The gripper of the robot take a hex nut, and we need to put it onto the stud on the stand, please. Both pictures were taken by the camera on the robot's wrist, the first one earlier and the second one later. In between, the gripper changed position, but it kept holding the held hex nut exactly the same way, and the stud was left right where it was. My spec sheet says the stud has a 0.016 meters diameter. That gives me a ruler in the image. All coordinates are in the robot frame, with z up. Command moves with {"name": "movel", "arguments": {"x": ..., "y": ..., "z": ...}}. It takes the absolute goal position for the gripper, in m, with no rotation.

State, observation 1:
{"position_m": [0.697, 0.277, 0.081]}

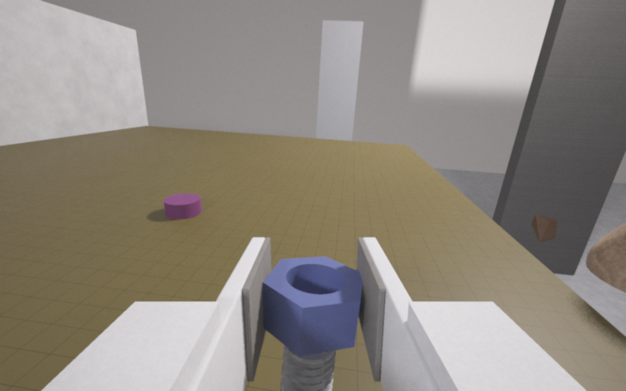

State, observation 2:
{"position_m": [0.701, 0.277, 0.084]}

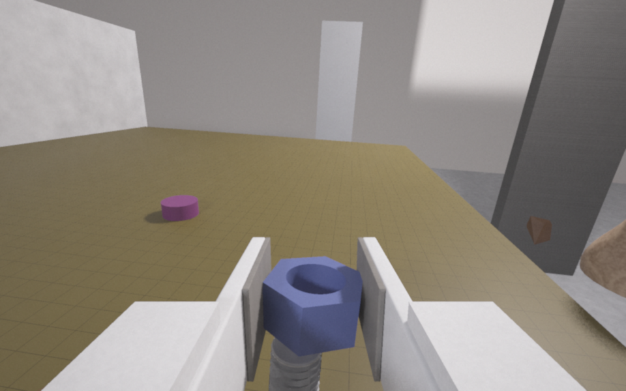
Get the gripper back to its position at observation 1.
{"name": "movel", "arguments": {"x": 0.697, "y": 0.277, "z": 0.081}}
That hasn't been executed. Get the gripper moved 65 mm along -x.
{"name": "movel", "arguments": {"x": 0.636, "y": 0.277, "z": 0.084}}
